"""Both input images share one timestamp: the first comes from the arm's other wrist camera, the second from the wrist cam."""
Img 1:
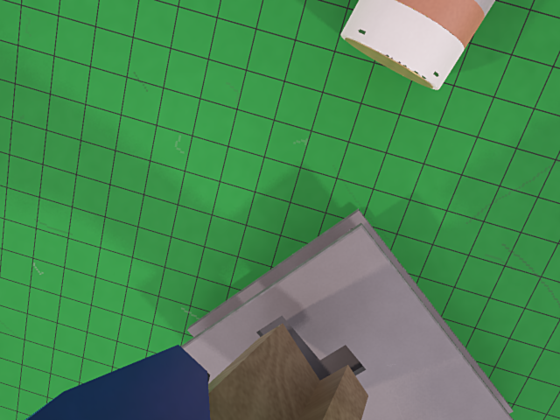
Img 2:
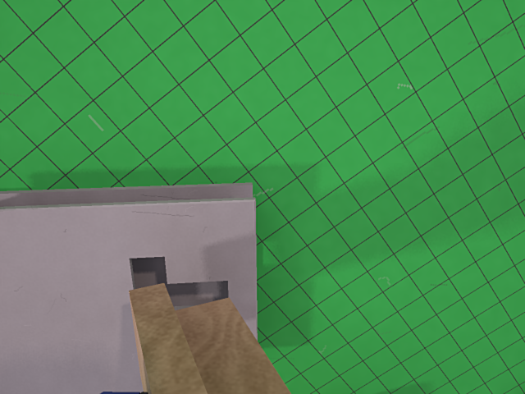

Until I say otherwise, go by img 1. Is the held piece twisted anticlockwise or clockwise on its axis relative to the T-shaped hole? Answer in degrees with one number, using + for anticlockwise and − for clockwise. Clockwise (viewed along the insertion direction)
0
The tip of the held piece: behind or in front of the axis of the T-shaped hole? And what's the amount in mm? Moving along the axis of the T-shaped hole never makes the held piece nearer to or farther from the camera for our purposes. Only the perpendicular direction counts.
In front, 2.2 mm
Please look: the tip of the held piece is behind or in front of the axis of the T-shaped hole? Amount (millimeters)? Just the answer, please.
In front, 2.2 mm
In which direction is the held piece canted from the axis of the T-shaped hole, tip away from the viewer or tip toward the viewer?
Away
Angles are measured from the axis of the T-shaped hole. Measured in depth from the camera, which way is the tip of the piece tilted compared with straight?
Away from the camera
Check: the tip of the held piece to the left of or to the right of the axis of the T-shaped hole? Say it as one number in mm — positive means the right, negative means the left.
0.3
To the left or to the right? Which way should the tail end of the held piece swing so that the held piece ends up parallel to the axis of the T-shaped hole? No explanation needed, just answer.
Right
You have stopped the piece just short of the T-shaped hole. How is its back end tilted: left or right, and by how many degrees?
Left, 14°
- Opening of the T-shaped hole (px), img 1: (298, 358)
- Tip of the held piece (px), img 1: (298, 373)
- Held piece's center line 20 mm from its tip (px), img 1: (272, 411)
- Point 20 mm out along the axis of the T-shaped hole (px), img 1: (293, 408)
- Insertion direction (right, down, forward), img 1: [0.11, -0.29, 0.95]
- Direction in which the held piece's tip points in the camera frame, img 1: [0.32, -0.06, 0.94]
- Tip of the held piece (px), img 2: (184, 322)
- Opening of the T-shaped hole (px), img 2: (182, 296)
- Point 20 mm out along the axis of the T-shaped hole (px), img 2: (174, 343)
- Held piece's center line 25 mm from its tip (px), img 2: (209, 384)
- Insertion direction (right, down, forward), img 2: [-0.09, -0.35, 0.93]
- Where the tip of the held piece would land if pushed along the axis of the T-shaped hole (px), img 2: (187, 301)
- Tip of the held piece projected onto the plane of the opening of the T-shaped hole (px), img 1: (300, 352)
